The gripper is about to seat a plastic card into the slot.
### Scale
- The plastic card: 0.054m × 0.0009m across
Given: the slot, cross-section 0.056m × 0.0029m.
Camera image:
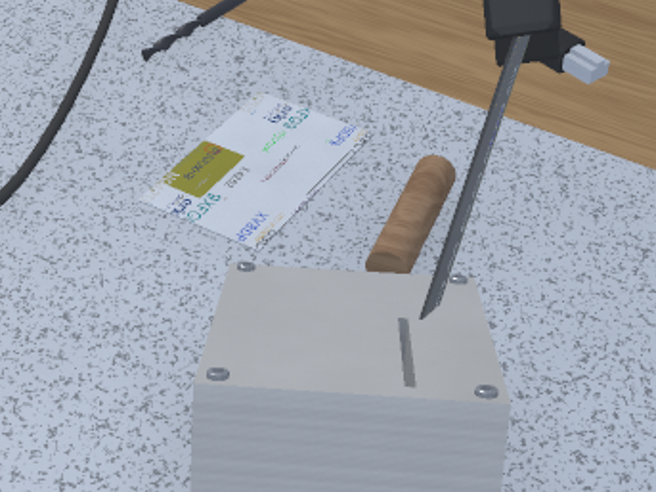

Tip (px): (430, 311)
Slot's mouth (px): (406, 350)
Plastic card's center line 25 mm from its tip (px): (461, 218)
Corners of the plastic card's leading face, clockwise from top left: (419, 318), (436, 304), (439, 305), (422, 319)
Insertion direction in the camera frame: [-0.04, 0.94, 0.34]
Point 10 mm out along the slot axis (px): (409, 314)
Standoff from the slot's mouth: 14.5 mm
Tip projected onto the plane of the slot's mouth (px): (425, 364)

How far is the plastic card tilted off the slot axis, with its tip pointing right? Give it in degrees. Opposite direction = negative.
-13

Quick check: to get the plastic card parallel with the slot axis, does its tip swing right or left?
Right

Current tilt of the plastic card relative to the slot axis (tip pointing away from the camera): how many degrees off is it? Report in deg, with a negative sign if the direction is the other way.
-12

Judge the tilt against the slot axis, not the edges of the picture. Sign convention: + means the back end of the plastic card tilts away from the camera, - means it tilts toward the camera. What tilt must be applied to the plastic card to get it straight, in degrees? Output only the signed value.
-12

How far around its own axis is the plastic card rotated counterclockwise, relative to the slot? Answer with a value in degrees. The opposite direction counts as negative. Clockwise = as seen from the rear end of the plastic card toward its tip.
-10

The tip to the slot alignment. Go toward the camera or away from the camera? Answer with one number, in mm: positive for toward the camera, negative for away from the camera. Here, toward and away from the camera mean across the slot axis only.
-10.1
